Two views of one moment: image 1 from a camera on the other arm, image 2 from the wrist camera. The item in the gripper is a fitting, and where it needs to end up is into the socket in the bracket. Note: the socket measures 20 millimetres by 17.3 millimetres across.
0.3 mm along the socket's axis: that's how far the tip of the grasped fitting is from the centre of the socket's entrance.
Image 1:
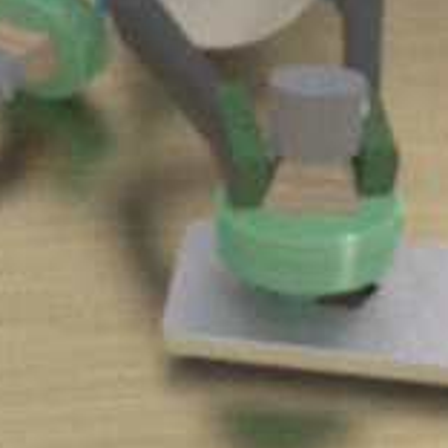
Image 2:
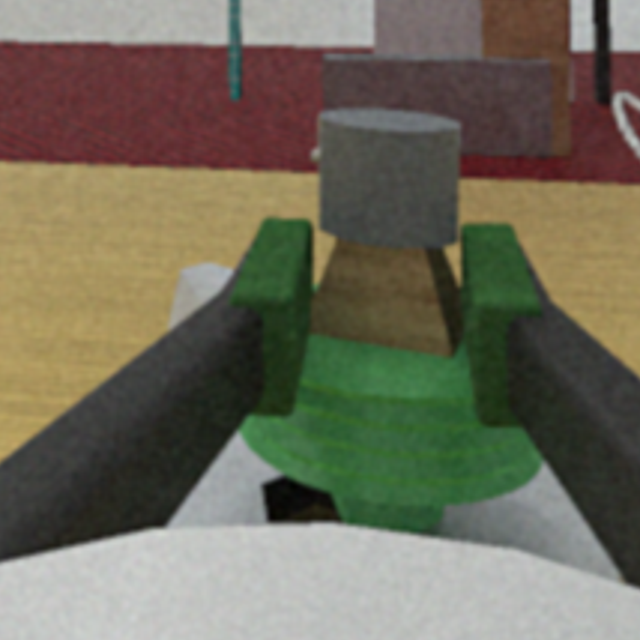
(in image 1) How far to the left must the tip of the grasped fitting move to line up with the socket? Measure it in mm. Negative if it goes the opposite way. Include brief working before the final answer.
Tip at (302, 281), socket at (338, 283)
Gap along the axis ≈ 0.3 mm
Pushed straight in, it lands at (302, 281)
Its miss has a component of 36.4 px to the left
Scale that way ≈ 3.88 px/mm
Offset = 36.4 / 3.88 = 9.4 mm
Final answer: -9.4
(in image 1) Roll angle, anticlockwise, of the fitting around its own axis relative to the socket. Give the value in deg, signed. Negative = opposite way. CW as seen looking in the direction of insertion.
2
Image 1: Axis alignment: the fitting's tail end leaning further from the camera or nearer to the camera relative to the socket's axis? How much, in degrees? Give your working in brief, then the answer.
If it were straight, the fitting would be seen about 50° from end-on
It's seen about 50° from end-on
Its tail end leans 50 - 50 = 0°
Final answer: 0°
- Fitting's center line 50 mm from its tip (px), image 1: (316, 108)
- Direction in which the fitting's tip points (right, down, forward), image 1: [0.02, 0.68, 0.73]
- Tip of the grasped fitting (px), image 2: (386, 508)
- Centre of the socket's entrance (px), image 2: (324, 499)
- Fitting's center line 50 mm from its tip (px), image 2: (388, 167)
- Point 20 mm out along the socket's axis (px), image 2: (323, 364)
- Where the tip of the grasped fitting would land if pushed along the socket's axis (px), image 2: (386, 510)
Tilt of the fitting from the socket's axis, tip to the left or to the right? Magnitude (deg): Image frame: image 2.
Left, 1°
